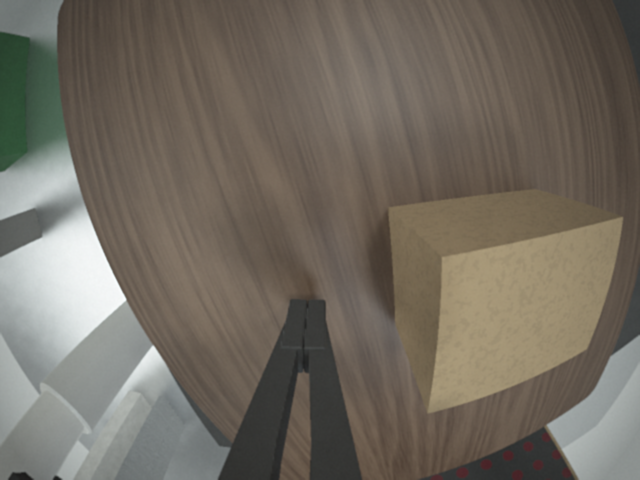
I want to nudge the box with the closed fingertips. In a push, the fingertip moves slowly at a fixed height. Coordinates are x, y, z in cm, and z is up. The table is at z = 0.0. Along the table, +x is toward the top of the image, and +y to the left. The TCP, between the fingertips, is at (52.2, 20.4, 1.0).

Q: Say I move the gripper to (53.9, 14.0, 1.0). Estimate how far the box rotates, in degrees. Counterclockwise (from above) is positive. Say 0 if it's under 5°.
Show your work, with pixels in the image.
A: The push goes from (307, 311) to (445, 276).
In the image, it goes mostly right.
The center of mass is at (502, 283). Projected to the push's height, it's at (481, 265).
The push's line passes through the center of mass.
Pushing right, through the center of mass, slides it with almost no turn.
Answer: 0

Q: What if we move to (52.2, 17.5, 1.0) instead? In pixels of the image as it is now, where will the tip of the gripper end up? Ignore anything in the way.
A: (369, 311)
